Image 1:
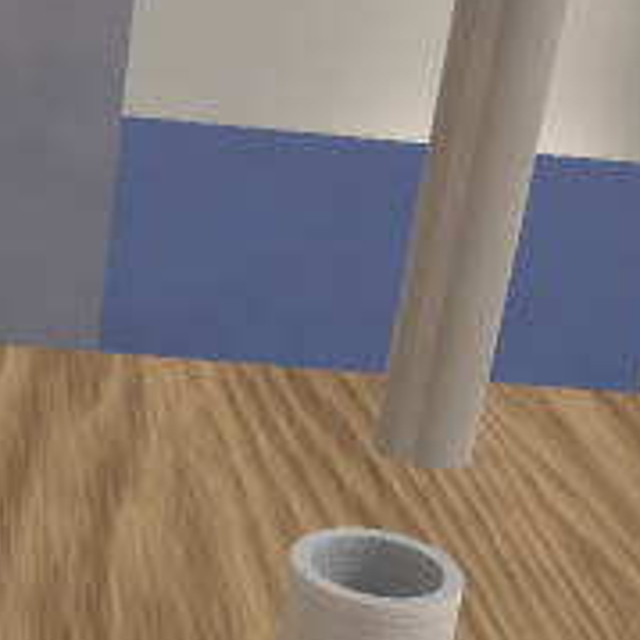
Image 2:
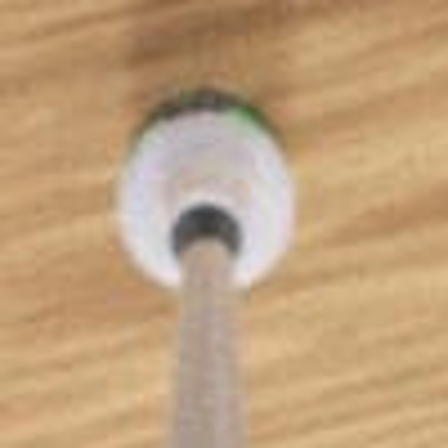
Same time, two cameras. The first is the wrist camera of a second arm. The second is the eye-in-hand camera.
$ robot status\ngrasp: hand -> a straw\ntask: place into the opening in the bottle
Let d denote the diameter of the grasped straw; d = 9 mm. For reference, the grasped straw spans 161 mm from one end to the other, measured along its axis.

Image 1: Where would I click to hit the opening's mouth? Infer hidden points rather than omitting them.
(377, 565)
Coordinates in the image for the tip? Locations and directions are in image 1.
(421, 450)
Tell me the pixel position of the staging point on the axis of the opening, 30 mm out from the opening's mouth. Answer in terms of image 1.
(436, 261)
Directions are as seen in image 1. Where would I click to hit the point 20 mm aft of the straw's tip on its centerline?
(463, 239)
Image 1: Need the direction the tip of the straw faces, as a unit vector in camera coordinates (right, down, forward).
[-0.10, 0.90, 0.42]
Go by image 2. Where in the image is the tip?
(207, 265)
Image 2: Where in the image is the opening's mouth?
(205, 240)
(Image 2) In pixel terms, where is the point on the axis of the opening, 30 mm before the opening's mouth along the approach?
(205, 276)
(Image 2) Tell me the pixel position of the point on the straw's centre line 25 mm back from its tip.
(207, 299)
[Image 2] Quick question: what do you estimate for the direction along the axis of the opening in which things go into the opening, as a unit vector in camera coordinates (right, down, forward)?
[0.01, -0.38, 0.92]
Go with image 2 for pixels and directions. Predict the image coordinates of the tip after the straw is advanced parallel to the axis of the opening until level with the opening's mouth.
(207, 251)
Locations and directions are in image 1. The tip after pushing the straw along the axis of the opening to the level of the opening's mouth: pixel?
(397, 568)
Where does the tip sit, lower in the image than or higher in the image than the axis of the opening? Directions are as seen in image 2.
Lower
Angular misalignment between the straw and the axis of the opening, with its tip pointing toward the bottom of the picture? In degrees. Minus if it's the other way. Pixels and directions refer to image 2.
0
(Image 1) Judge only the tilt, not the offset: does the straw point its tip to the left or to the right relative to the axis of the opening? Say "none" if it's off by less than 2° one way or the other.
none
